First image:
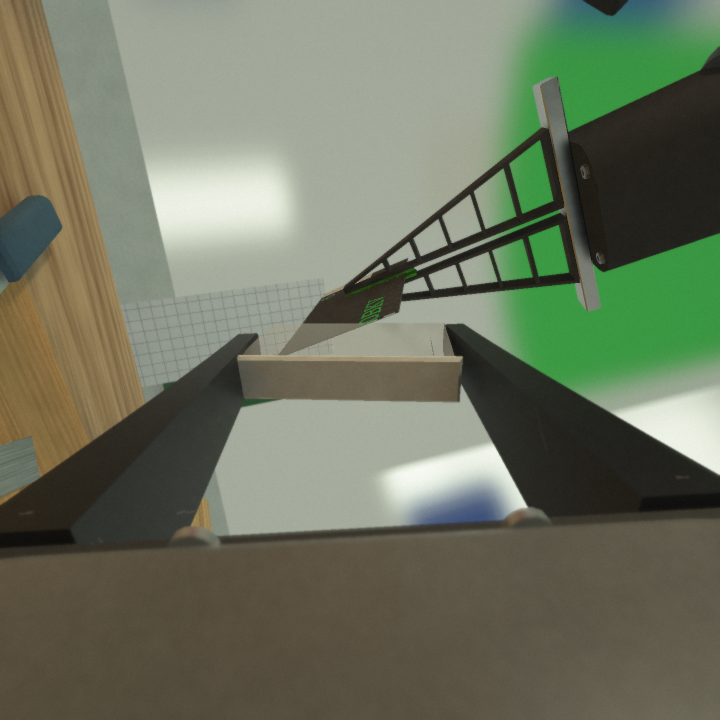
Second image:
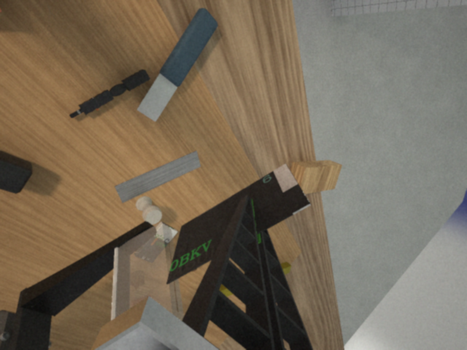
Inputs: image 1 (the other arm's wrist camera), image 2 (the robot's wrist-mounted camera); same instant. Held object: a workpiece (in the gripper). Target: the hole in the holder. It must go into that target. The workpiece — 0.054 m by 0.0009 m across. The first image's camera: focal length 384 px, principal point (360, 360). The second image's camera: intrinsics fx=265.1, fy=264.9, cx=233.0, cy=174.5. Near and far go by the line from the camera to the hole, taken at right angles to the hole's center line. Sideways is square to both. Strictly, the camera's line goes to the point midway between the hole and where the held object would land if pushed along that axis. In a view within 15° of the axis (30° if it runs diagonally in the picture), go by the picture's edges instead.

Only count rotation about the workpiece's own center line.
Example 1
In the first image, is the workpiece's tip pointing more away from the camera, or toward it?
Toward
